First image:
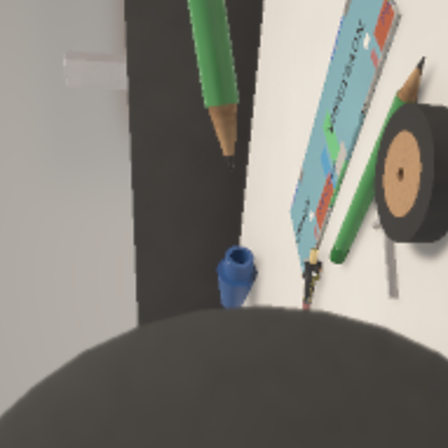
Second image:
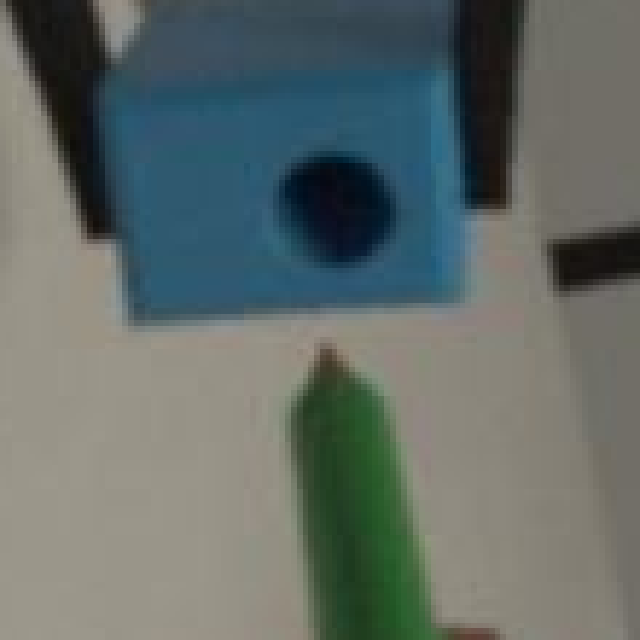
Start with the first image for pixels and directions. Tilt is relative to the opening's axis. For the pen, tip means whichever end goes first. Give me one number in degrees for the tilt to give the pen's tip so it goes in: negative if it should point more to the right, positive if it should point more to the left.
+8°

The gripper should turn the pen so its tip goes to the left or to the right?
So the tip goes to the left.

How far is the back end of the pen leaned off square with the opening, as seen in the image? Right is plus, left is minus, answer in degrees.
-8°

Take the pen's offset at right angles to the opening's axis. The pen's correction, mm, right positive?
3.3 mm

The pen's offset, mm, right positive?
-3.3 mm

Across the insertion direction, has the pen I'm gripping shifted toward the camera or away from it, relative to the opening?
It has shifted toward the camera.

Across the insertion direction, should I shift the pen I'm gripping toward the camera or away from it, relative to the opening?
I should shift it away from the camera.

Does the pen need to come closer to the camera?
No.
